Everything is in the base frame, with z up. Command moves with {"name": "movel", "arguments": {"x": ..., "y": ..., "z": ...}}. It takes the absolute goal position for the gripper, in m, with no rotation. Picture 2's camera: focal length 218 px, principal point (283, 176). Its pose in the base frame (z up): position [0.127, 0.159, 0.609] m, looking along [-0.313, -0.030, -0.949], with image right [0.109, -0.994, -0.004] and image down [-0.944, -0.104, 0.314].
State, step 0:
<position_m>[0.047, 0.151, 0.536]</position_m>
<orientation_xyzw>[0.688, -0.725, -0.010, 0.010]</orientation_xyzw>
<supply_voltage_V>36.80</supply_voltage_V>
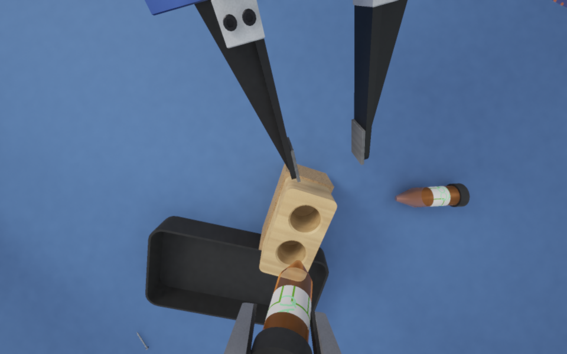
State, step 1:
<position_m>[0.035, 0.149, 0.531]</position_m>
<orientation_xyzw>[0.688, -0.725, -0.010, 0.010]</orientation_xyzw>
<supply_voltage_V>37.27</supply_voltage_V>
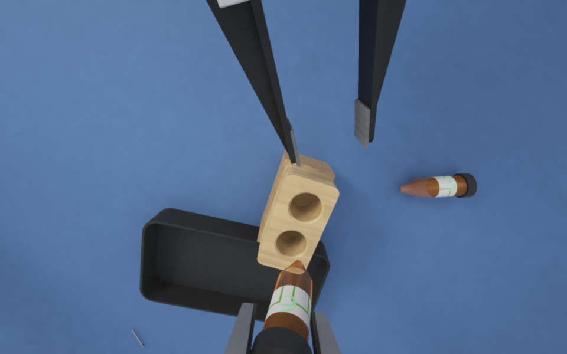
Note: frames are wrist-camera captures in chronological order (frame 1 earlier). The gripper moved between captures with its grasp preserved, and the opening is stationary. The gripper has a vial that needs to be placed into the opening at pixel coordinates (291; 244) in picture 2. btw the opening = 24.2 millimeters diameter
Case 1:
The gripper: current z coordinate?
0.531 m
